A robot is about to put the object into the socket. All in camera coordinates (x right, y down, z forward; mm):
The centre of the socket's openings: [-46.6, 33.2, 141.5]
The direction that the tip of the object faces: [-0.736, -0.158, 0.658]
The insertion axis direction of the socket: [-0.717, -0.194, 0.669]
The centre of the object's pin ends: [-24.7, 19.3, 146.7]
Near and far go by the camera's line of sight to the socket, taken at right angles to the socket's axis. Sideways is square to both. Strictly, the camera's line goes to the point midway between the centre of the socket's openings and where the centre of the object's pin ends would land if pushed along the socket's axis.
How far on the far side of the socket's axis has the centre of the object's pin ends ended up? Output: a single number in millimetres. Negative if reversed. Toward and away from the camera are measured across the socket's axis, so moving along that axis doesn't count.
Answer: 8

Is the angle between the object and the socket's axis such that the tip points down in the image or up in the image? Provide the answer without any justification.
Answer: Down

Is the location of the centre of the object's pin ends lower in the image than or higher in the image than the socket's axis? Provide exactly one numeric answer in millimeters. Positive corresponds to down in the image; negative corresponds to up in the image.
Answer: -24
